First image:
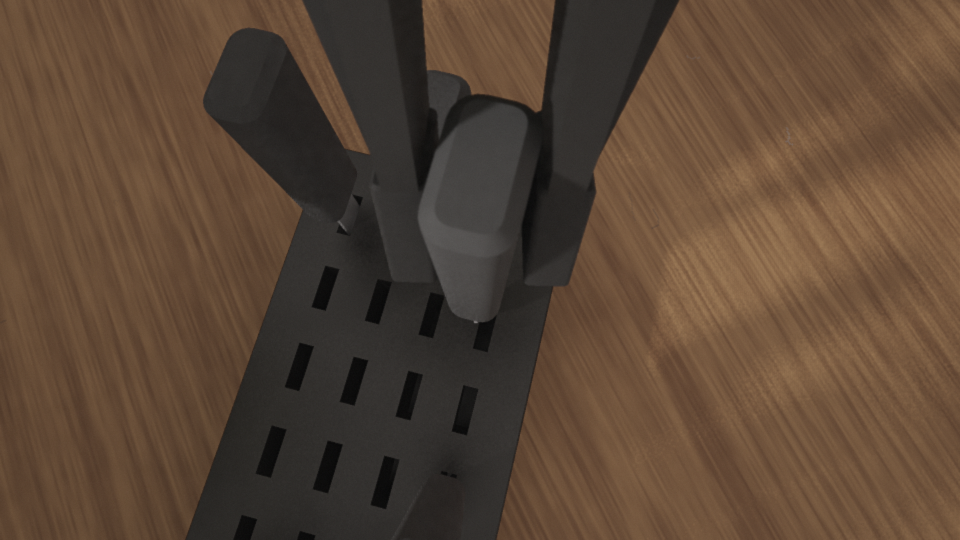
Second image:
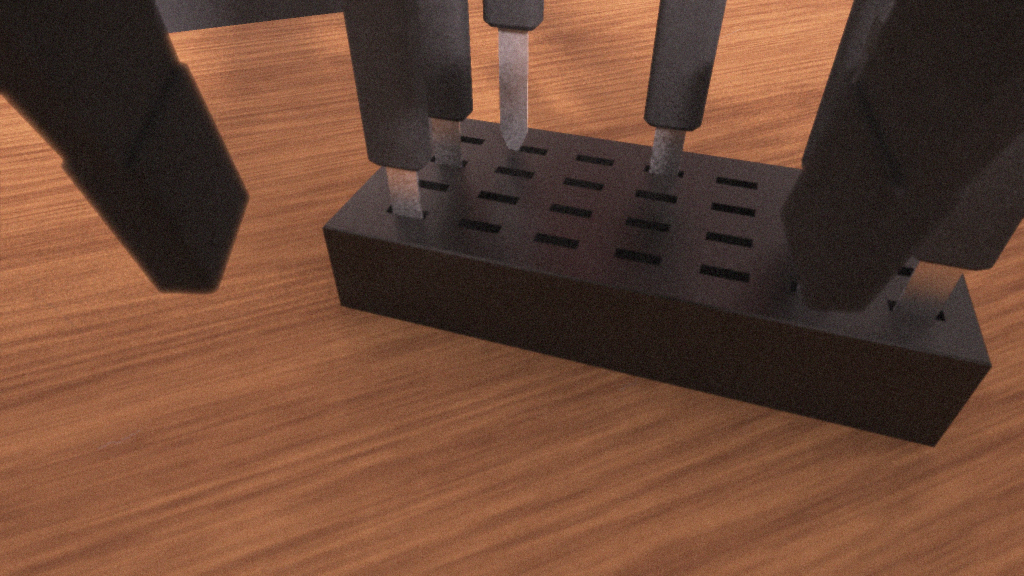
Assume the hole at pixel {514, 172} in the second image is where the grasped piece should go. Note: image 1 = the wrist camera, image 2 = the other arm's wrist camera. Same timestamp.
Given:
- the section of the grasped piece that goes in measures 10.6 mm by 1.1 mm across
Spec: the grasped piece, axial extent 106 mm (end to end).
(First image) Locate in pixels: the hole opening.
[431, 314]

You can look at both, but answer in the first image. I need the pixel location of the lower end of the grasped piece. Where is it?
[479, 310]

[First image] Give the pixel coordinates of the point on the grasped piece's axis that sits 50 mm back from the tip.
[480, 276]

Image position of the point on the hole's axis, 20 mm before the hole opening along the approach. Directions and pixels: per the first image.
[425, 304]

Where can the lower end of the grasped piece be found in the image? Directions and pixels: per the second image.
[513, 149]

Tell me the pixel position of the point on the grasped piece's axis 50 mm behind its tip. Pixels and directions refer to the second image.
[513, 15]

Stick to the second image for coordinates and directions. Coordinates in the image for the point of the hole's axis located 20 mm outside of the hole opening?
[514, 121]

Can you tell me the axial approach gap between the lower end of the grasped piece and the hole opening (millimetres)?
0.8 mm

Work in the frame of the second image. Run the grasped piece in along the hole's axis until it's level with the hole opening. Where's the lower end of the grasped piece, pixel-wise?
[513, 151]

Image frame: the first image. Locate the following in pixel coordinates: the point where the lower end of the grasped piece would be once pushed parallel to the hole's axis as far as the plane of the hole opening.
[479, 310]

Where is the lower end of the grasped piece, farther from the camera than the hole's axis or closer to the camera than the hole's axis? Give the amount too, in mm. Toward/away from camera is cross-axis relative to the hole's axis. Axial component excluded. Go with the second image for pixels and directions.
Farther, 15.6 mm

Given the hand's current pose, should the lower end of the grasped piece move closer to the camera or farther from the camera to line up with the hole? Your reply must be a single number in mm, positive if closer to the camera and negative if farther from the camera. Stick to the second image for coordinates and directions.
15.6

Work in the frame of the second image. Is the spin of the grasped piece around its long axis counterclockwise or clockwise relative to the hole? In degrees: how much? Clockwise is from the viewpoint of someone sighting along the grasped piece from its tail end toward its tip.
0°

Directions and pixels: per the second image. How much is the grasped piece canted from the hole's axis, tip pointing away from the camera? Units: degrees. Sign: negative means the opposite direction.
0

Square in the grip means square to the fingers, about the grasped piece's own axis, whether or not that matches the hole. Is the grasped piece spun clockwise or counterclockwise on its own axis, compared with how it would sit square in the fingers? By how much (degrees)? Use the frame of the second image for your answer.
Clockwise, 13°

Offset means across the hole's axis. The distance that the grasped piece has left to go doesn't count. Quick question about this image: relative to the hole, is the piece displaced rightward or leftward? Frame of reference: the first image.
It's displaced rightward.

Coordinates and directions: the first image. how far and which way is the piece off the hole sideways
15.6 mm right
